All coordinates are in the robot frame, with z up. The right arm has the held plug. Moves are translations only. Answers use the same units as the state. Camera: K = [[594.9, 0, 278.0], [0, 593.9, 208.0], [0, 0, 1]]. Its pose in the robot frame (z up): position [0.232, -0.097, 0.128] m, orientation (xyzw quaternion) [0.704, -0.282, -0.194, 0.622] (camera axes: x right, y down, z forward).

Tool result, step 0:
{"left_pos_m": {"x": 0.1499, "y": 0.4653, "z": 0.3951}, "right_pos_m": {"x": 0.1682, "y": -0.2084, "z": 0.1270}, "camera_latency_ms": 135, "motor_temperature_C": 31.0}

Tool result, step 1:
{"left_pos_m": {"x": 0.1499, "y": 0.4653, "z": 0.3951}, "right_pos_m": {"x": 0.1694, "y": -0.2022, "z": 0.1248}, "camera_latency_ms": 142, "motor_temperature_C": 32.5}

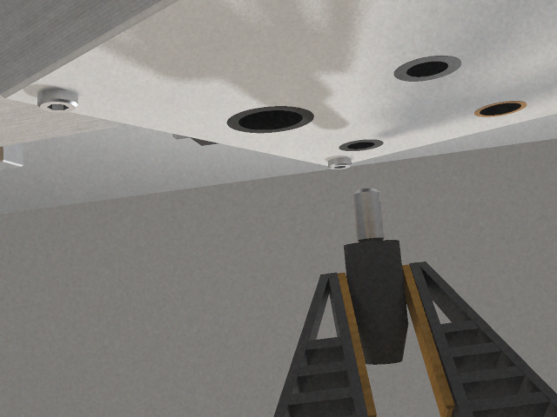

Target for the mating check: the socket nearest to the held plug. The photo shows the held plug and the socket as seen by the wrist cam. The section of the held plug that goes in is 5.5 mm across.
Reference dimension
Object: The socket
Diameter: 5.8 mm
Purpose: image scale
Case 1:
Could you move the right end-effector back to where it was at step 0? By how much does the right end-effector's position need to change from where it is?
{"x": -0.0012, "y": -0.0062, "z": 0.0022}
